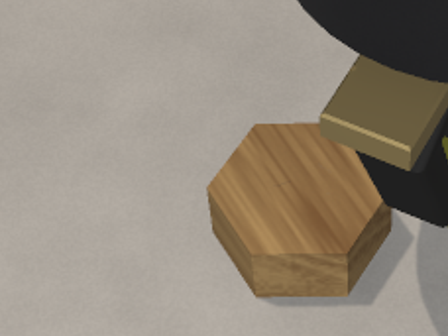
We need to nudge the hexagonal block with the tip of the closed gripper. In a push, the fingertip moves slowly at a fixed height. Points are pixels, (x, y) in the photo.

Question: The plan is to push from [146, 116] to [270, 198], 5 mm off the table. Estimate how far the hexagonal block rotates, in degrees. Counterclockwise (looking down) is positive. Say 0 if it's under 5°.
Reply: 0

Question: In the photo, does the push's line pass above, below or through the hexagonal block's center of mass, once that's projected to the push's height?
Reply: Through it

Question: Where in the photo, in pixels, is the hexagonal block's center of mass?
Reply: [301, 209]

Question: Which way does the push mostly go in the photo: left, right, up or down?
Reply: right
